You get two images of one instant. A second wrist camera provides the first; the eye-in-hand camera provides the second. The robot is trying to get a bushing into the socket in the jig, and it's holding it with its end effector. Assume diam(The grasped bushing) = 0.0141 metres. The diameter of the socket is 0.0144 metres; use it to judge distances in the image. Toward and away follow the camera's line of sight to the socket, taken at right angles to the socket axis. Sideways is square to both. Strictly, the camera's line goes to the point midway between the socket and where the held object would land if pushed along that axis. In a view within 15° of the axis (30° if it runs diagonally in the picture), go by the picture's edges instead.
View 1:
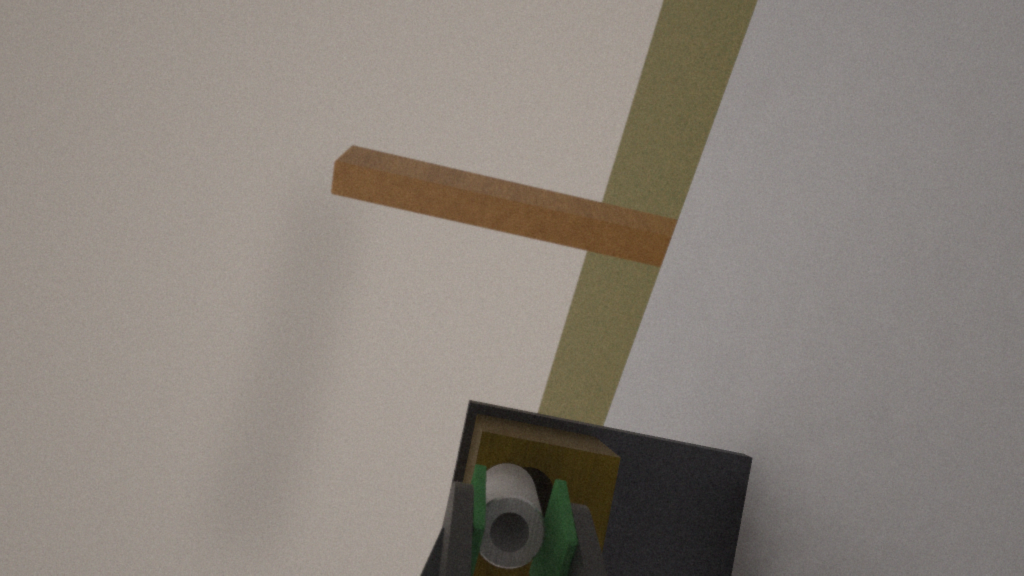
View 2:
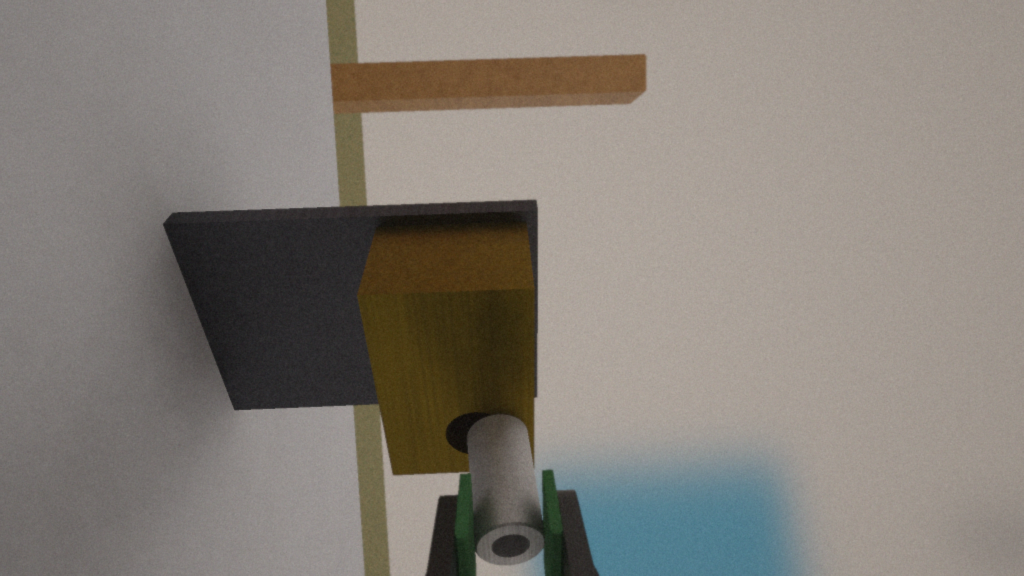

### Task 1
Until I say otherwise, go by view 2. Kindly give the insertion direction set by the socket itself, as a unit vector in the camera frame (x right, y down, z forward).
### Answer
[-0.04, -0.57, 0.82]

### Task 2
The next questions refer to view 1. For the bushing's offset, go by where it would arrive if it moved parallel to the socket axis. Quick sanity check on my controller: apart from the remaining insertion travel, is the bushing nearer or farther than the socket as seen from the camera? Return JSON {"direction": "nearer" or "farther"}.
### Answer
{"direction": "nearer"}

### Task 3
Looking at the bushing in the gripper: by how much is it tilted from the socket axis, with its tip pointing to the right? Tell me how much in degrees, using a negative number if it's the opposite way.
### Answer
3

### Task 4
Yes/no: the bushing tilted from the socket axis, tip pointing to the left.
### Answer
no

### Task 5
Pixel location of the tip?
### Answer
(506, 493)

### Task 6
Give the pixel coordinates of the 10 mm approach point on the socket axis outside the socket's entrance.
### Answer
(531, 509)

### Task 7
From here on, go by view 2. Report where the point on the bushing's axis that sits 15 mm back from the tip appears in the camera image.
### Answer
(503, 489)

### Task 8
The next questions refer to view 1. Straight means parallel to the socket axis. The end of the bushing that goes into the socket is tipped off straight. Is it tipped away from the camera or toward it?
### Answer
away

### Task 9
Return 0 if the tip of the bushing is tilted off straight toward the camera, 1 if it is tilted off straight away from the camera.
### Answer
1

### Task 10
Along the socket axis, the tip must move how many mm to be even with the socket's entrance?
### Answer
0.7 mm

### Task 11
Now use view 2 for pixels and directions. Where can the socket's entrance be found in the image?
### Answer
(476, 434)

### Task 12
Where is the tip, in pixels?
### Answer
(497, 436)

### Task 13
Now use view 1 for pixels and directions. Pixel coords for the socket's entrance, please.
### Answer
(525, 497)

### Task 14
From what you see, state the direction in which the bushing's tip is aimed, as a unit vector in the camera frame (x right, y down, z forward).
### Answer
[-0.03, 0.06, 1.00]

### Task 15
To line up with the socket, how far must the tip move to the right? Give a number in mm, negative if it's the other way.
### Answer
4.0

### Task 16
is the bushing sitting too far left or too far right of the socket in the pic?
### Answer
too far left

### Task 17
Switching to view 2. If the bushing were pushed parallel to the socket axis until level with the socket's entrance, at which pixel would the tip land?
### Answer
(497, 433)

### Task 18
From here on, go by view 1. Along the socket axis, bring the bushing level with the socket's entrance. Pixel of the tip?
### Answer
(506, 492)
